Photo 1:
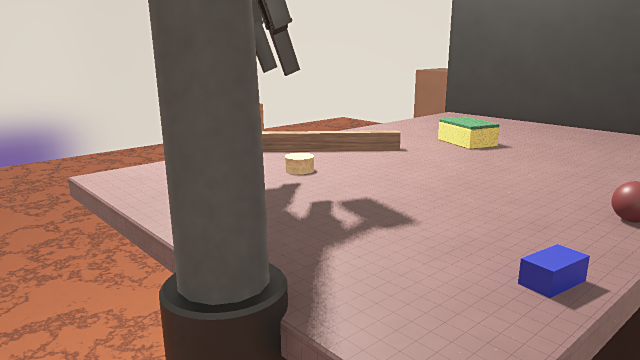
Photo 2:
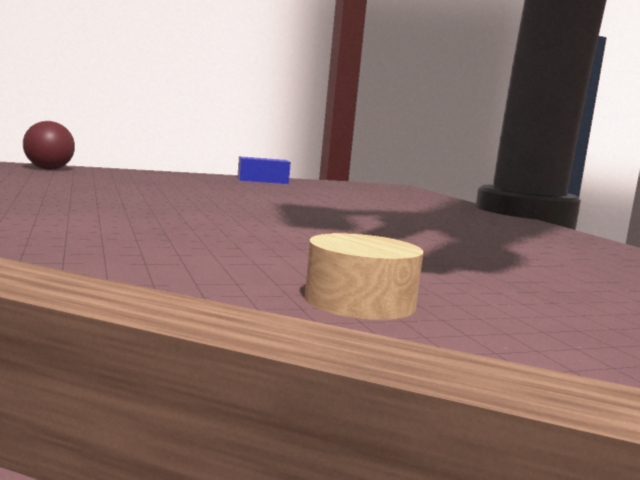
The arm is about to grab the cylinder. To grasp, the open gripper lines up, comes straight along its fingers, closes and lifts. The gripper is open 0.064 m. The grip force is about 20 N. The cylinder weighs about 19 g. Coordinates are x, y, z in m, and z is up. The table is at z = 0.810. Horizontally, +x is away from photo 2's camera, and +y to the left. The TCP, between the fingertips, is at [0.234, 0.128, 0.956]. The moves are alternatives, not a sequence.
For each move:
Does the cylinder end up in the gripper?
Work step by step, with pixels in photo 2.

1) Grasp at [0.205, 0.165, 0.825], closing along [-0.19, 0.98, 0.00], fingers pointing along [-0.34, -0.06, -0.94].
Open fingertips: [274, 256] and [437, 264]
Their height above the table: 0.015 m
Way in: clear.
The fingers overlap it by 0.011 m from their tips.
Width at the pads: 0.042 m
Once gripped, the pads press on it head-on.
Weight: about 19 g
Center of mass: [363, 273]
The pads can hold that.
Answer: Yes.

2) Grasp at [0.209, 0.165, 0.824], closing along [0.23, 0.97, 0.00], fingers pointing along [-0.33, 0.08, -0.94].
Open fingertips: [277, 250] and [439, 273]
Their height above the table: 0.014 m
Way in: clear.
The fingers overlap it by 0.012 m from their tips.
Width at the pads: 0.042 m
Once gripped, the pads press on it head-on.
Weight: about 19 g
Center of mass: [363, 273]
The pads can hold that.
Answer: Yes.

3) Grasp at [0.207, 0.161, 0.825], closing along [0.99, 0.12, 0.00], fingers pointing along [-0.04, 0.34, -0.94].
Open fingertips: [353, 244] and [387, 284]
Their height above the table: 0.015 m
Way in: clear.
The fingers overlap it by 0.011 m from their tips.
Width at the pads: 0.042 m
Once gripped, the pads press on it head-on.
Weight: about 19 g
Center of mass: [363, 273]
The pads can hold that.
Answer: Yes.

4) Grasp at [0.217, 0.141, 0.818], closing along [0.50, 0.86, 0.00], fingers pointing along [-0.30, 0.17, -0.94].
Open fingertips: [342, 261] and [491, 293]
Their height above the table: 0.008 m
Way in: clear.
The fingers overlap it by 0.012 m from their tips.
They meet a corner or a slope.
That's too steep for friction to hold.
Answer: No.

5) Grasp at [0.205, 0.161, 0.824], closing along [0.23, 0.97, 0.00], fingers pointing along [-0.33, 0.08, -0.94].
Open fingertips: [286, 252] and [452, 276]
Their height above the table: 0.014 m
Way in: clear.
The fingers overlap it by 0.012 m from their tips.
Width at the pads: 0.041 m
Once gripped, the pads press on it head-on.
Weight: about 19 g
Center of mass: [363, 273]
The pads can hold that.
Answer: Yes.

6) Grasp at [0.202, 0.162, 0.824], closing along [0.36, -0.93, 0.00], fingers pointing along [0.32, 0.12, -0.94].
Open fingertips: [283, 266] and [437, 266]
Their height above the table: 0.014 m
Way in: clear.
The fingers overlap it by 0.012 m from their tips.
Width at the pads: 0.041 m
Once gripped, the pads press on it head-on.
Weight: about 19 g
Center of mass: [363, 273]
The pads can hold that.
Answer: Yes.

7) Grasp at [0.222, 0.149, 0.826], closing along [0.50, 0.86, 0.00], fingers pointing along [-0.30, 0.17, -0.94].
Open fingertips: [326, 240] and [471, 269]
Their height above the table: 0.016 m
Way in: clear.
The fingers overlap it by 0.005 m from their tips.
They meet a corner or a slope.
That's too steep for friction to hold.
Answer: No.

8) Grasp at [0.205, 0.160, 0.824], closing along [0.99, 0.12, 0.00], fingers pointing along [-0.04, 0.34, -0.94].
Open fingertips: [354, 247] and [388, 288]
Their height above the table: 0.014 m
Way in: clear.
The fingers overlap it by 0.012 m from their tips.
Width at the pads: 0.042 m
Once gripped, the pads press on it head-on.
Weight: about 19 g
Center of mass: [363, 273]
The pads can hold that.
Answer: Yes.
